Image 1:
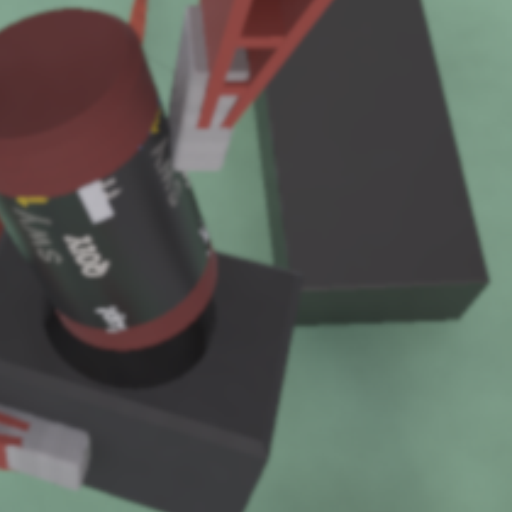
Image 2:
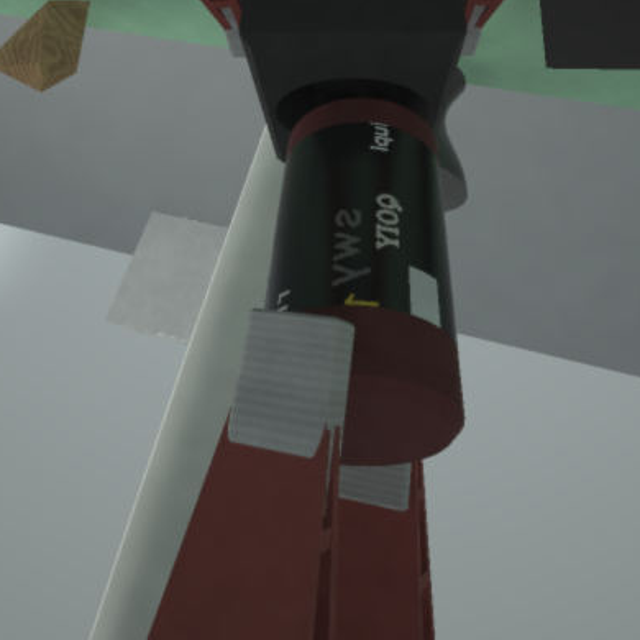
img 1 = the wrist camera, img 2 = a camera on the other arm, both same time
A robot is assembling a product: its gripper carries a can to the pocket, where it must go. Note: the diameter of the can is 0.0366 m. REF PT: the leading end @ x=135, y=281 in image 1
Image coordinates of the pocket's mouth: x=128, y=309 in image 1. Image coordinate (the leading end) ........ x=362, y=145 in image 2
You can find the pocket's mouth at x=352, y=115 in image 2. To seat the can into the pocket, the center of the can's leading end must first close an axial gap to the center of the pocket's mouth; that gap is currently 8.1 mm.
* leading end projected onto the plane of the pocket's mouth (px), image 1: x=133, y=301

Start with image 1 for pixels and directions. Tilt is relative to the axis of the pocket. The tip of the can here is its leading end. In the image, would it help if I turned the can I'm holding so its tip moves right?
No
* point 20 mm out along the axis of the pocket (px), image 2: x=353, y=191

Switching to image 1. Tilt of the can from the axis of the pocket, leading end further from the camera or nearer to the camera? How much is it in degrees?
nearer, 1°

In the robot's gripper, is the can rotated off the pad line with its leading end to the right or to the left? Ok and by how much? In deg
right, 19°
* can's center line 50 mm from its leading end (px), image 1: x=62, y=124
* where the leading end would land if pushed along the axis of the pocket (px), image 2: x=362, y=115

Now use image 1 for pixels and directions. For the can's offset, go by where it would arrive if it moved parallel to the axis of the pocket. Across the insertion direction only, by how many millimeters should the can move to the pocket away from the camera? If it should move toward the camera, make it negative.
-2 mm

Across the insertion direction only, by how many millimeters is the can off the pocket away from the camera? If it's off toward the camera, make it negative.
+2 mm
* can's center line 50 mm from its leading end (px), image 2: x=357, y=350
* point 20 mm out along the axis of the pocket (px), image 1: x=134, y=259
